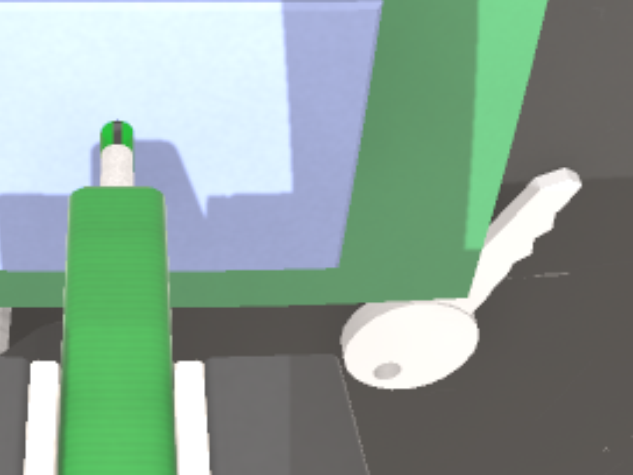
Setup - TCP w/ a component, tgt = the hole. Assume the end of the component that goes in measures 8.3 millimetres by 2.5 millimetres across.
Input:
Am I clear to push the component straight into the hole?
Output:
Yes. It's lined up and straight, so guide it straight in.
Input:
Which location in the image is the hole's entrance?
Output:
(117, 160)
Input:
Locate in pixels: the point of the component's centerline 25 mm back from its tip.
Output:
(117, 440)
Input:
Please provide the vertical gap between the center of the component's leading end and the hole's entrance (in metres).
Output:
0.002 m
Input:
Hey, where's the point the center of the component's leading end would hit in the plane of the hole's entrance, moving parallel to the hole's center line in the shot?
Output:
(116, 160)
